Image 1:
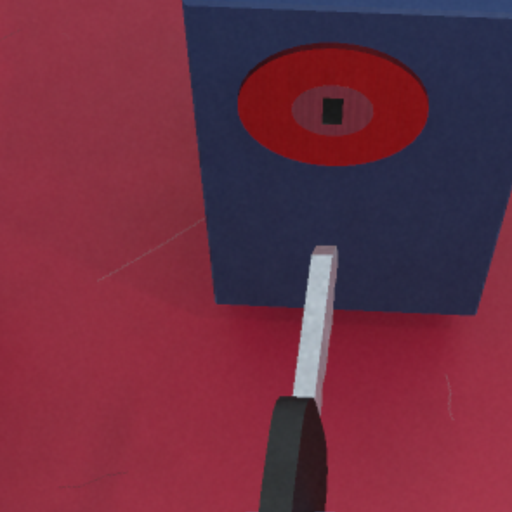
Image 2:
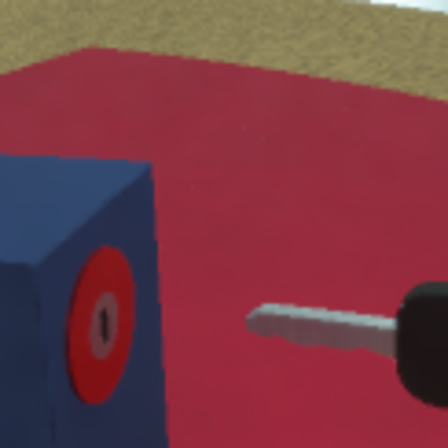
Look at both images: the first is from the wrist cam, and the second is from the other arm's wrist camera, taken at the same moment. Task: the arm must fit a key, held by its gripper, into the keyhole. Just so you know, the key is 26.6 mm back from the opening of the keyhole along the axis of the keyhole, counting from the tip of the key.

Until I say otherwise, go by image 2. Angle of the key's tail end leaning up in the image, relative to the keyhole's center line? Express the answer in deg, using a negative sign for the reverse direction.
1
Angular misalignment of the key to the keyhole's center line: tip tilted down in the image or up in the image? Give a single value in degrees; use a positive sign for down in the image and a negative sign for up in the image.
1
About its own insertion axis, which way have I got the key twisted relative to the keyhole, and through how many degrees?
Counterclockwise, through 9 degrees.
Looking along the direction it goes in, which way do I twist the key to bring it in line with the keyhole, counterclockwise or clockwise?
Twist it 9° clockwise.
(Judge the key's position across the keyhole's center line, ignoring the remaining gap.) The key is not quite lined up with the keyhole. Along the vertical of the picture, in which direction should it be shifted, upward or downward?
Downward
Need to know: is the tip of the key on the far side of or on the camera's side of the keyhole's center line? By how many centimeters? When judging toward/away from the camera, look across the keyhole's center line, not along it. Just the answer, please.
Camera's side, 0.21 cm
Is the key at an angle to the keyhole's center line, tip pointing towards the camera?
No
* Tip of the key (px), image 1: x=327, y=249
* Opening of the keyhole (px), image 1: x=332, y=111
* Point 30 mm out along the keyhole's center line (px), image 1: x=324, y=288
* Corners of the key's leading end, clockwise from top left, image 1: x=316, y=245, x=336, y=246, x=337, y=253, x=317, y=253
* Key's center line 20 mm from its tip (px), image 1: x=310, y=378
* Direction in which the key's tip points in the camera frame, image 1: [0.12, -0.86, 0.49]
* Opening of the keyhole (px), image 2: x=104, y=326
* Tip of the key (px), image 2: x=248, y=320
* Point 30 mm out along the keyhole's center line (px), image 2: x=268, y=348
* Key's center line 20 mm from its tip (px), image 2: x=364, y=335
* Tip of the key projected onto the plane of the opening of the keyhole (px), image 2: x=102, y=302
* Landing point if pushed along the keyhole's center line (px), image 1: x=334, y=91
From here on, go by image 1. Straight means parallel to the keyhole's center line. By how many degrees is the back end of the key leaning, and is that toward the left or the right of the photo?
4°, toward the left.
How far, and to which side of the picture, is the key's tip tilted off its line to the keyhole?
4° to the right
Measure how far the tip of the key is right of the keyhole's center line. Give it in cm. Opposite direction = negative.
0.01
